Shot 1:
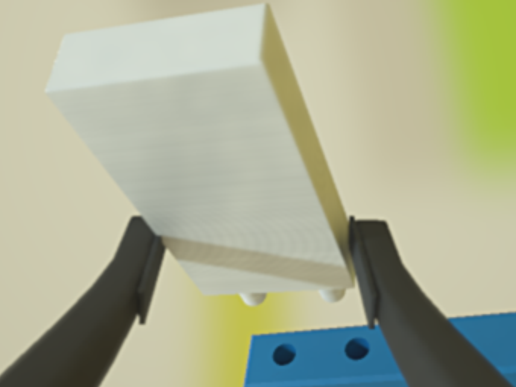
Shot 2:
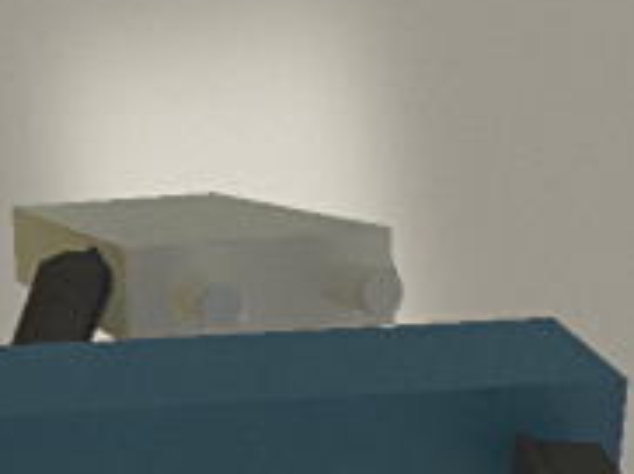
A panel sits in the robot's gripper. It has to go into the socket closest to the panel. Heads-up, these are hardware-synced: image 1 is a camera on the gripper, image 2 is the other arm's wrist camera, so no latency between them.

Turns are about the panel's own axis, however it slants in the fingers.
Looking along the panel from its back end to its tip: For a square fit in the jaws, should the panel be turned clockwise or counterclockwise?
Counterclockwise

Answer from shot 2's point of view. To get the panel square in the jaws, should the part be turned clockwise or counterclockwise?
Clockwise

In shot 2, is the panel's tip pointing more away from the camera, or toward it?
Toward
